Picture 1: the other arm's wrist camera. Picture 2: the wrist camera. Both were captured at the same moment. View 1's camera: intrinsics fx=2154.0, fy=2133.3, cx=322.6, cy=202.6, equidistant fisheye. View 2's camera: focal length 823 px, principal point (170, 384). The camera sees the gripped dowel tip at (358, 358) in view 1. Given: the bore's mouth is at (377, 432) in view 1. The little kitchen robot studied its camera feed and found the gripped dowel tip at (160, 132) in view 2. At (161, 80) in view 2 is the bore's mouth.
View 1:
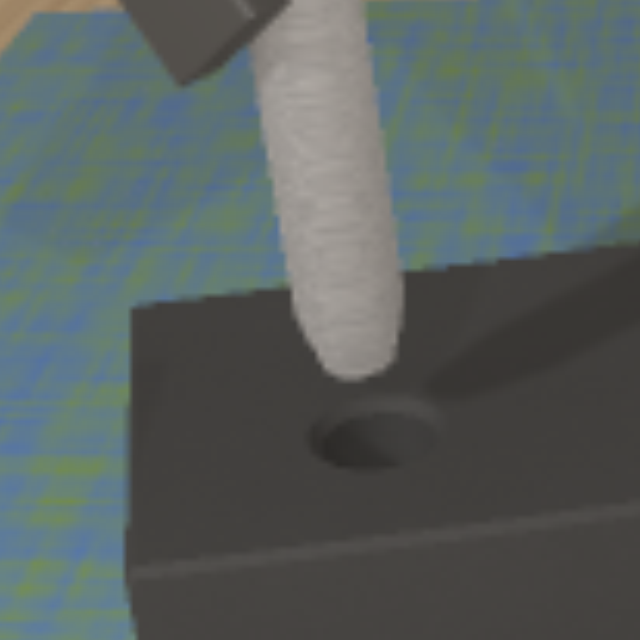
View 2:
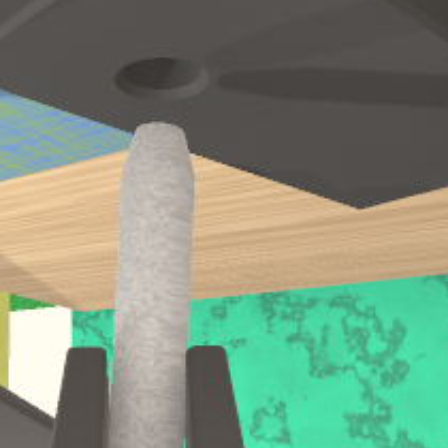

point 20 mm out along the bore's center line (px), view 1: (350, 193)
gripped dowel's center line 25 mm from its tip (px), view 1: (309, 52)
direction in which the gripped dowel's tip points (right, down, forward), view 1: [0.14, 0.88, 0.46]
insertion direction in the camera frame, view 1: [0.11, 0.90, 0.42]
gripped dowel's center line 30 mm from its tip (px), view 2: (148, 404)
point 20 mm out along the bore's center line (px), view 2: (163, 256)
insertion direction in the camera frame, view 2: [-0.01, -1.00, 0.08]
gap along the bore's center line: 6.3 mm
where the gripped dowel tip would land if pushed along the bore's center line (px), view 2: (159, 76)
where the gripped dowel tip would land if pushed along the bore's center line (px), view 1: (366, 430)

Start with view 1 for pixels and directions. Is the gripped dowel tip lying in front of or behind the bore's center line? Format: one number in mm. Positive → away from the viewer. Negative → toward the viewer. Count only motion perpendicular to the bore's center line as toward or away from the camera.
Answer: 0.4

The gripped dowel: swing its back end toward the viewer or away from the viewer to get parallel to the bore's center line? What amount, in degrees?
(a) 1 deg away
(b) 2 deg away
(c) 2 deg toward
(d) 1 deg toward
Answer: b

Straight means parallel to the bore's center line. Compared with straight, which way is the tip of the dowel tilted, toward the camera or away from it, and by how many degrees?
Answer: Away from the camera, 2°

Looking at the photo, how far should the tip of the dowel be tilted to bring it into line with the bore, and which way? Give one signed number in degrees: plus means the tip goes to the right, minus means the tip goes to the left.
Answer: -2°

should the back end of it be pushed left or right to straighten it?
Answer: right

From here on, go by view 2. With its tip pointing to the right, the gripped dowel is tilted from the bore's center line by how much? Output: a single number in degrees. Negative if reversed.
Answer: 3

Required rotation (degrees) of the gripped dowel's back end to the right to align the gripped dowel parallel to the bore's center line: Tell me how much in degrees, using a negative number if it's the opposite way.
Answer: 3
